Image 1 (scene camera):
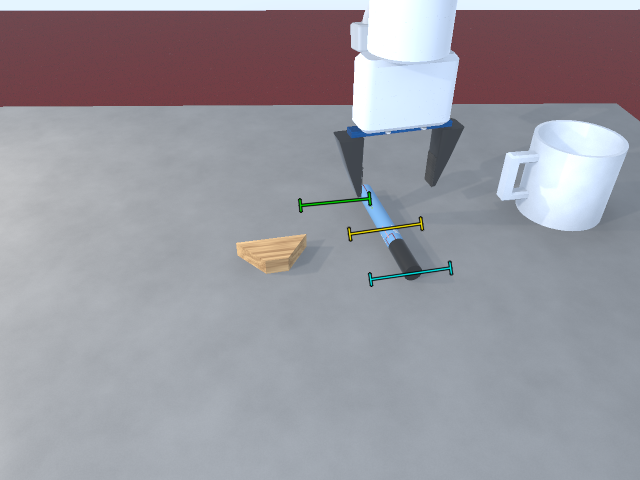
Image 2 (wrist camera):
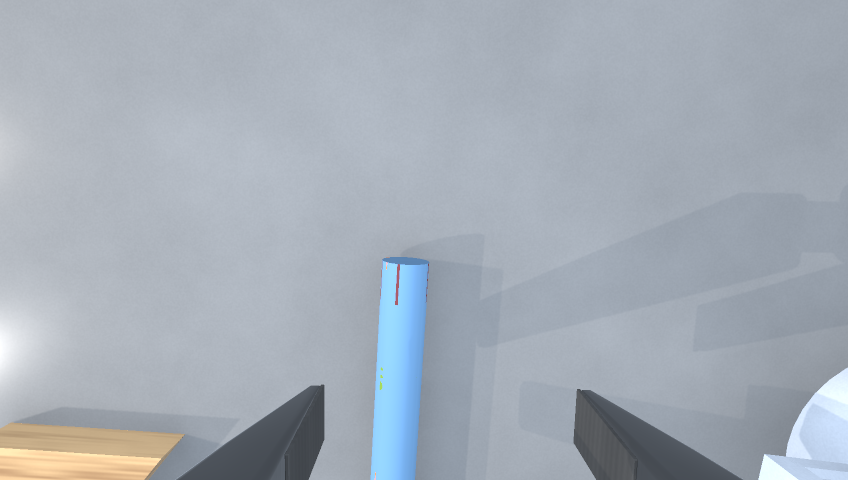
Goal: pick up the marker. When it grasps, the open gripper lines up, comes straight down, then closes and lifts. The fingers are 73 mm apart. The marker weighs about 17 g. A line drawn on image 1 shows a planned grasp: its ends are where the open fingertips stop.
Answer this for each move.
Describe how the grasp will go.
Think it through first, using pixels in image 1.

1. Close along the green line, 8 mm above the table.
Open fingertips: (300, 205) and (369, 198)
Way in: a finger hits the marker at (372, 196).
Answer: A finger hits the marker on the way in.
